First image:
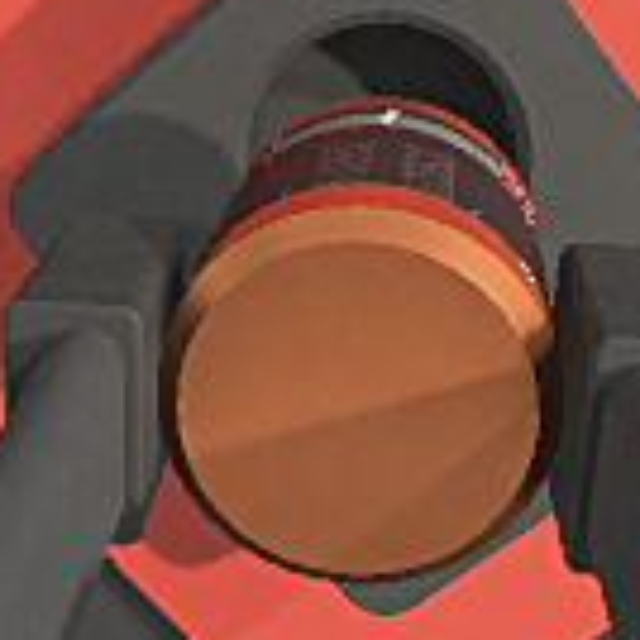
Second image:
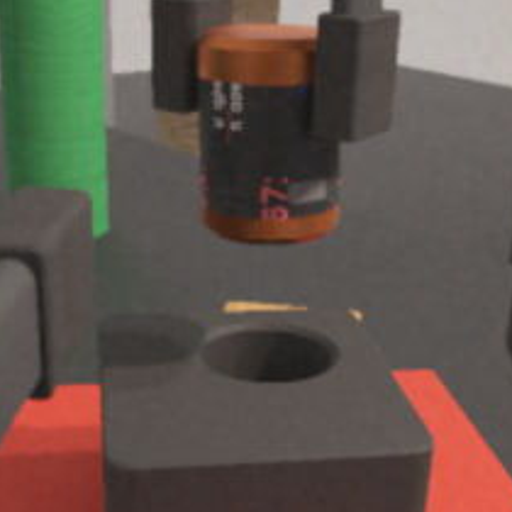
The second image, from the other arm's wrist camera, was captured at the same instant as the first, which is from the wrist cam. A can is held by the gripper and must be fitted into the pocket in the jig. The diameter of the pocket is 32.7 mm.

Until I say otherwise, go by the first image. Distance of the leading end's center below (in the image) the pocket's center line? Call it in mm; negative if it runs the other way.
1.1

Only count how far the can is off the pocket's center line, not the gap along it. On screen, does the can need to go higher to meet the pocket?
Yes

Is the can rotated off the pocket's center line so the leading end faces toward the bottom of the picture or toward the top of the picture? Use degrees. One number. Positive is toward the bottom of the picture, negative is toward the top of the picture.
-1

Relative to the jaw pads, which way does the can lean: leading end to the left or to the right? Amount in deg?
right, 2 degrees

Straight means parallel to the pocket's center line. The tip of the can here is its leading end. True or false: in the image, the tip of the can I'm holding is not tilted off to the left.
True

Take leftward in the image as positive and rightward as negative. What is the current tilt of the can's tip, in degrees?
-2°
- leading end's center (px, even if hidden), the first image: [379, 249]
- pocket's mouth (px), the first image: [381, 165]
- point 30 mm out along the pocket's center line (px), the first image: [379, 234]
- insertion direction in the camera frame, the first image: [0.05, -0.42, 0.91]
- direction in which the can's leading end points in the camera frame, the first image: [0.08, -0.43, 0.90]
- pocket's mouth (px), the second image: [266, 350]
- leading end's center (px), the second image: [269, 226]
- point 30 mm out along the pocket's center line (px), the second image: [271, 232]
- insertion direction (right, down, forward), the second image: [-0.04, 0.90, 0.43]
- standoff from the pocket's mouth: 31.8 mm
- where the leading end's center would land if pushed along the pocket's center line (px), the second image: [264, 352]
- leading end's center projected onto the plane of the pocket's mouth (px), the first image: [382, 175]

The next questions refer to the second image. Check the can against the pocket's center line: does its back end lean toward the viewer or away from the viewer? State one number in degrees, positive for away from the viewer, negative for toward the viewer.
0
